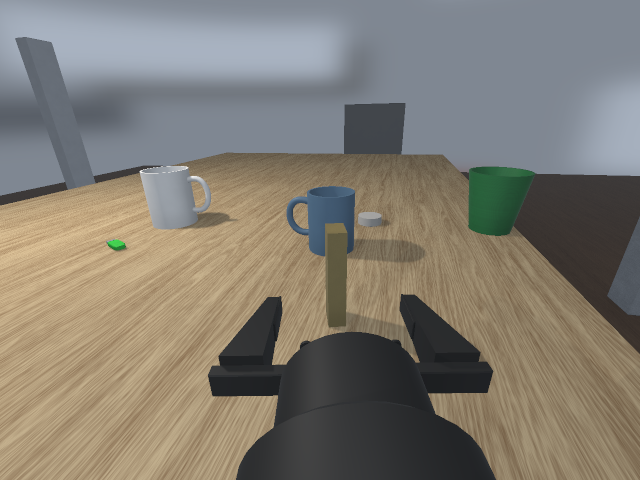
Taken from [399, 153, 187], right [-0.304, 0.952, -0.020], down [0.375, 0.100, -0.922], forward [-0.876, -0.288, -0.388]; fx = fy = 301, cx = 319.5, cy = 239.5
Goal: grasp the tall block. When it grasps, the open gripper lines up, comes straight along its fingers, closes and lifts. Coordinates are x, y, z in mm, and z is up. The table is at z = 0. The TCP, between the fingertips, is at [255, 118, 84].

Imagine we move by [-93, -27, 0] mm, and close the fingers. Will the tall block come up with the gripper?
Yes

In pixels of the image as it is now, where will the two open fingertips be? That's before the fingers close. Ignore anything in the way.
[298, 240] and [376, 239]
